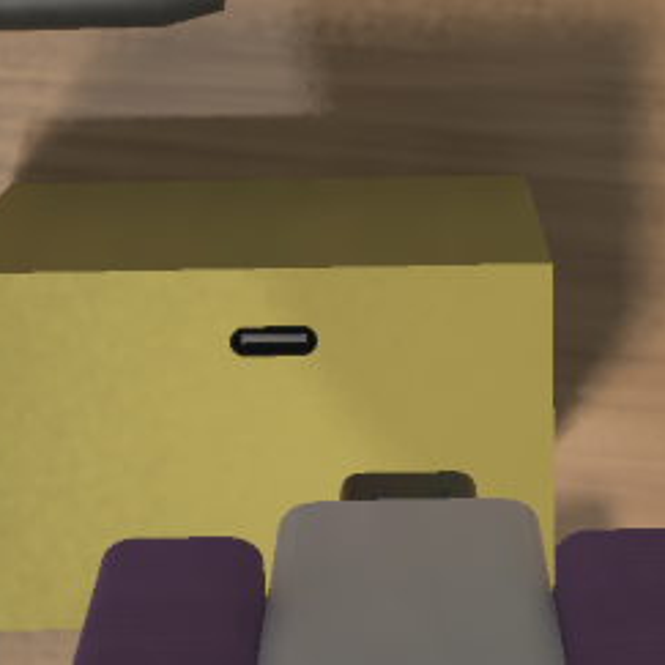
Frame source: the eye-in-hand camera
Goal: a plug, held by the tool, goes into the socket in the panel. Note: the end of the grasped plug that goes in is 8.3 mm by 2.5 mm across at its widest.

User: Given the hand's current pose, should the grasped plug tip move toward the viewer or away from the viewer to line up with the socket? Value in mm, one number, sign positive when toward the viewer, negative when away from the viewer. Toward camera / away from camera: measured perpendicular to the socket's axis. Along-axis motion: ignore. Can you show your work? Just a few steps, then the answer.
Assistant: Leading end at x=408, y=489, socket at x=273, y=341
Gap along the axis ≈ 68.0 mm
Pushed straight in, it lands at x=403, y=199
Its miss has a component of 154.6 px toward the viewer
Scale that way ≈ 9.67 px/mm
Offset = 154.6 / 9.67 = 16.0 mm
Final answer: -16.0

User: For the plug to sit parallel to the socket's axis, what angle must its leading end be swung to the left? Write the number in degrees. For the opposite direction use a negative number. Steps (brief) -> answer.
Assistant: Leading end at x=408, y=489
10 mm back along its center line: x=409, y=568
If it were straight, that would be at x=409, y=567
The difference has a component of 0.0 px to the right
At about 18.15 px/mm, that's 0.0 / 18.15 = 0.0 mm
Its back end leans asin(0.0 / 10) = 0° that way
Final answer: 0

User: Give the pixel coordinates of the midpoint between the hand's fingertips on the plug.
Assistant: x=410, y=617

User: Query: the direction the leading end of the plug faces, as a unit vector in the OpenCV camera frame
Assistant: [-0.01, -0.10, 0.99]

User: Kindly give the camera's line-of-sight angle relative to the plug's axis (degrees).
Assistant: 24°
